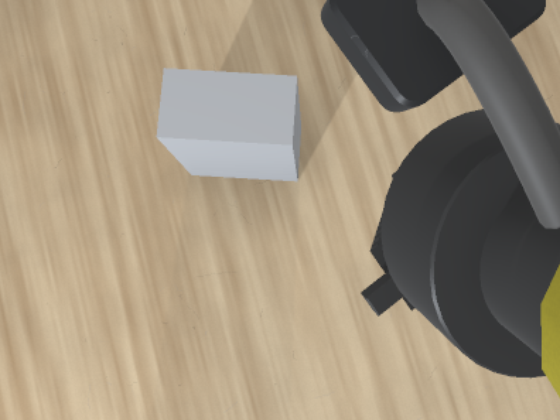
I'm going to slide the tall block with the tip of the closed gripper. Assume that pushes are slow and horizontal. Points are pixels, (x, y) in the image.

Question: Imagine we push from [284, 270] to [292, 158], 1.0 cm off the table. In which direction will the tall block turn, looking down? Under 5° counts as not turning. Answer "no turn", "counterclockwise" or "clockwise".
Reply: counterclockwise
